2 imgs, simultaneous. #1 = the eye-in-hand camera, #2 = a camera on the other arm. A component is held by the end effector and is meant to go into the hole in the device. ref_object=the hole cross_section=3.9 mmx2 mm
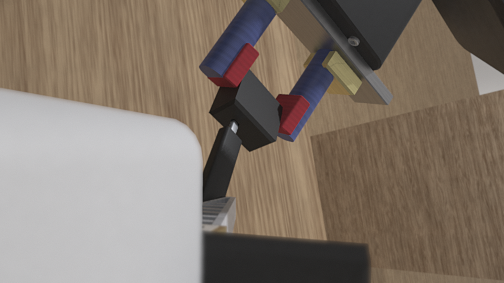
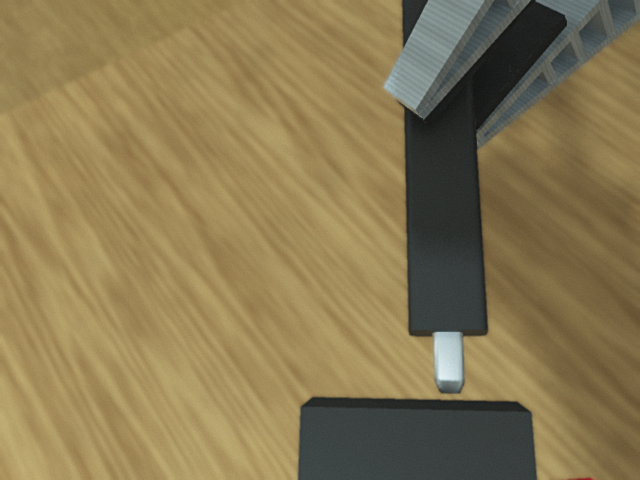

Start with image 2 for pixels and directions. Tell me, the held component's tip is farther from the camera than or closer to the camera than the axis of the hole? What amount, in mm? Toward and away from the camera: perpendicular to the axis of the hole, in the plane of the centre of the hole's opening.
closer, 0.9 mm

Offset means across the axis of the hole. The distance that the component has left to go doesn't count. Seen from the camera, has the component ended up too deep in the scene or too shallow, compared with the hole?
Too shallow

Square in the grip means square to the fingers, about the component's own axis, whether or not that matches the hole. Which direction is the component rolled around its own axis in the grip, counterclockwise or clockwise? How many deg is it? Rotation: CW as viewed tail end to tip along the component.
counterclockwise, 23 deg

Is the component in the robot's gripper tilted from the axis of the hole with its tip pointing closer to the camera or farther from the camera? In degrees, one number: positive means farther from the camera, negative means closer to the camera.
0
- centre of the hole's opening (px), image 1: [234, 122]
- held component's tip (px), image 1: [235, 122]
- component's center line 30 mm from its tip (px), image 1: [213, 185]
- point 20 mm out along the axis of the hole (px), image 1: [221, 162]
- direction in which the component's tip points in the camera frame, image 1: [0.20, -0.71, 0.67]
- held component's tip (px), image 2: [450, 393]
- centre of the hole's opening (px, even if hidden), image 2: [444, 403]
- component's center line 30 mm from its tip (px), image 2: [440, 164]
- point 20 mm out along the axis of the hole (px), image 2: [438, 244]
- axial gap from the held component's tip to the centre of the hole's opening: 1.0 mm
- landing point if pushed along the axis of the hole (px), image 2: [450, 402]
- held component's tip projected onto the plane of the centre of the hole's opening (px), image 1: [235, 120]
